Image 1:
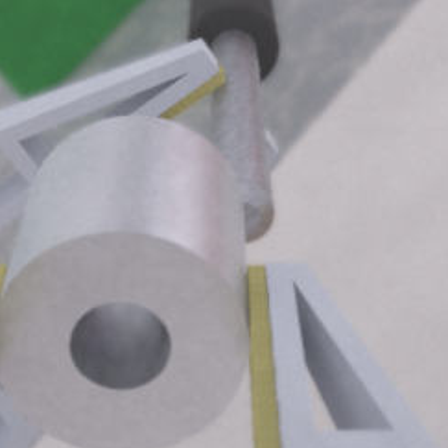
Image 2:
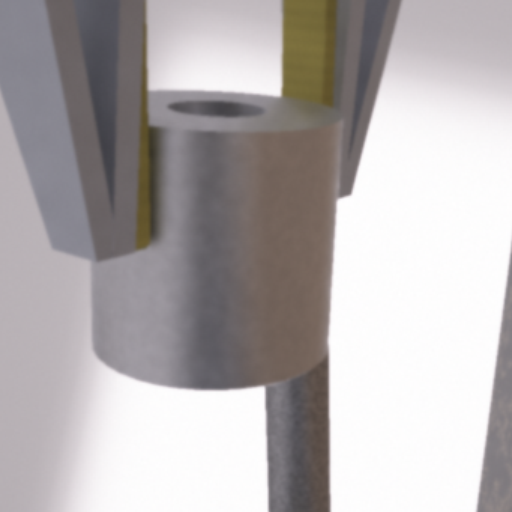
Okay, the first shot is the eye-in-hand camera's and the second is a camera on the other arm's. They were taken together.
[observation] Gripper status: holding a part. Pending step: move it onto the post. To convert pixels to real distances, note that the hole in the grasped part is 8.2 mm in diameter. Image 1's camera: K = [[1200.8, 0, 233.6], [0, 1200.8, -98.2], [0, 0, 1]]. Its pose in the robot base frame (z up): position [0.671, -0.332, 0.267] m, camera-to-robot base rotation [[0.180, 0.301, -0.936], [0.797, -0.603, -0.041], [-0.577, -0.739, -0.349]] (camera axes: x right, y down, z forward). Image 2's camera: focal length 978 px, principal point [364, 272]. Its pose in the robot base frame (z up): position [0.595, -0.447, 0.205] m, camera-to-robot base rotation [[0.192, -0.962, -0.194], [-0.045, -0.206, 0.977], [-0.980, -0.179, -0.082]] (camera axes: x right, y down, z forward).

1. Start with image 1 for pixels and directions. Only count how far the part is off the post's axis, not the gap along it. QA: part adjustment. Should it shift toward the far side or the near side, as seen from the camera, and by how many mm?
Far side, 1 mm

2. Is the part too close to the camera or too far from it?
Too close

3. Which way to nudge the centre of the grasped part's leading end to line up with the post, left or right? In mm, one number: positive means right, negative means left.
10

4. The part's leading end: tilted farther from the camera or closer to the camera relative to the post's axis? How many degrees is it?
Closer, 4.7 degrees

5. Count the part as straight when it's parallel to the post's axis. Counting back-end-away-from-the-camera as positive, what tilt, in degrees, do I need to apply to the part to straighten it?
-4.7 degrees
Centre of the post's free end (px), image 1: [242, 219]
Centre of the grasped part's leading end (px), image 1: [136, 211]
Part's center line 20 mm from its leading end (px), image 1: [121, 340]
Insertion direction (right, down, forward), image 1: [-0.02, -0.19, 0.98]
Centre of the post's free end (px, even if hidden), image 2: [296, 325]
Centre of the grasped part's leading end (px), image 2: [212, 342]
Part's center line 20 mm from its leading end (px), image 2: [217, 117]
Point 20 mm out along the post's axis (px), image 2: [291, 116]
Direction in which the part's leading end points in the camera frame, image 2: [-0.07, 0.95, 0.31]
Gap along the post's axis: 1 mm
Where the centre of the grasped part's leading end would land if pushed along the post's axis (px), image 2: [213, 352]
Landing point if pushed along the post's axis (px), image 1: [137, 207]

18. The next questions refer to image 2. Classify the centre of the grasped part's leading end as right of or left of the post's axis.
Left
